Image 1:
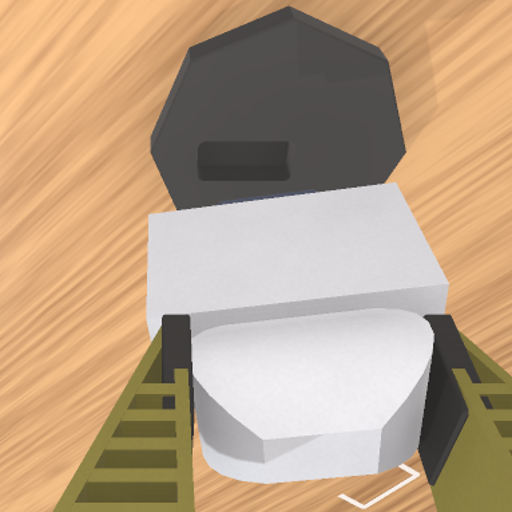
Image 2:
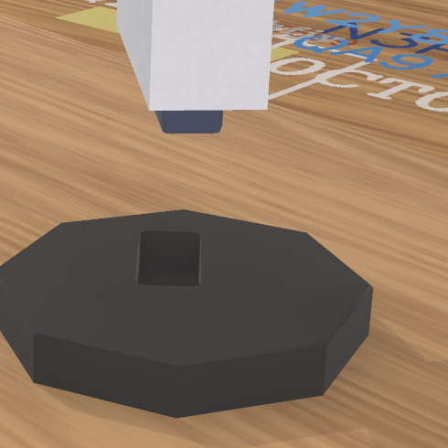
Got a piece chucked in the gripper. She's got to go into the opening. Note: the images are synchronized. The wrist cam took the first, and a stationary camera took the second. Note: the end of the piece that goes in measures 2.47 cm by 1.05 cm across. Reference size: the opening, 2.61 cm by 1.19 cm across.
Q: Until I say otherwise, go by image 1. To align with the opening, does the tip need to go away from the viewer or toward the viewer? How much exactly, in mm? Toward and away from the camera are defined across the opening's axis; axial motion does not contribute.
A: 0.8 mm away
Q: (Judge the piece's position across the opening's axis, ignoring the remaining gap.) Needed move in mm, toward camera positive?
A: -0.8 mm
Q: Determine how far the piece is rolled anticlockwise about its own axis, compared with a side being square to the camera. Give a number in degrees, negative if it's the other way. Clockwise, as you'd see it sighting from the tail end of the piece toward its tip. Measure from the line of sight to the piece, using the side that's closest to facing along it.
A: -8
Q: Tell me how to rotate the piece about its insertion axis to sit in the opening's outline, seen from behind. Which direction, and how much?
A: Clockwise, 9 degrees
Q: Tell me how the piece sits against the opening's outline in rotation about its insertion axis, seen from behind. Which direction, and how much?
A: Counterclockwise, 9 degrees
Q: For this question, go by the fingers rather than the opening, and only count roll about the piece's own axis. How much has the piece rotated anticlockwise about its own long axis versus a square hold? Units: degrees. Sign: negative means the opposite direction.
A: 9
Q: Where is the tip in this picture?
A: (267, 213)
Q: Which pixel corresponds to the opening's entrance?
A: (245, 161)
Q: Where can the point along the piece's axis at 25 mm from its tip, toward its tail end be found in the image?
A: (281, 276)
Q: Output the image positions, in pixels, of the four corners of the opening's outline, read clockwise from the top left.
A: (198, 141), (295, 141), (290, 181), (196, 181)
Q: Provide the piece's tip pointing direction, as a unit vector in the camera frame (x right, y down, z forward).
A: [0.00, -0.65, 0.76]
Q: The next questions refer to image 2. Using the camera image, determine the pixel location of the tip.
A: (183, 112)
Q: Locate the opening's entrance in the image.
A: (169, 257)
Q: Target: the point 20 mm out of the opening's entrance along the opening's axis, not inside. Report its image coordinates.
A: (172, 156)
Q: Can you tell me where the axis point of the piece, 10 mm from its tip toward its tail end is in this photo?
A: (185, 58)
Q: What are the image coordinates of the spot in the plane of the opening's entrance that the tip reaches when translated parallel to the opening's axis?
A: (177, 262)
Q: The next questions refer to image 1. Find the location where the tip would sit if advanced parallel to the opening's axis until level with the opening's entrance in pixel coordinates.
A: (254, 156)
